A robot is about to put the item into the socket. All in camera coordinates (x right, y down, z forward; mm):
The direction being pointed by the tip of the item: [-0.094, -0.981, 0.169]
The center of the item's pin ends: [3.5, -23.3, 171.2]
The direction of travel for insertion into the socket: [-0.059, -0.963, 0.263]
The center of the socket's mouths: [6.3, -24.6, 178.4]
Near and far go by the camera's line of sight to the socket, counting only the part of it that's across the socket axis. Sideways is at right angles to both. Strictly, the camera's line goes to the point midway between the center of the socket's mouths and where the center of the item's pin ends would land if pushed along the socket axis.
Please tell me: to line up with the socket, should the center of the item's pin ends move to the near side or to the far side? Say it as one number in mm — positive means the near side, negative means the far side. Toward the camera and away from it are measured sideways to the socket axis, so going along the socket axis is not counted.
-7
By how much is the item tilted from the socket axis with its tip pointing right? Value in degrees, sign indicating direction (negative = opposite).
-1.7
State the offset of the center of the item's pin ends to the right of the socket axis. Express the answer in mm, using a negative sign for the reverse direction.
-3
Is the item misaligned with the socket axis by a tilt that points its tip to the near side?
yes
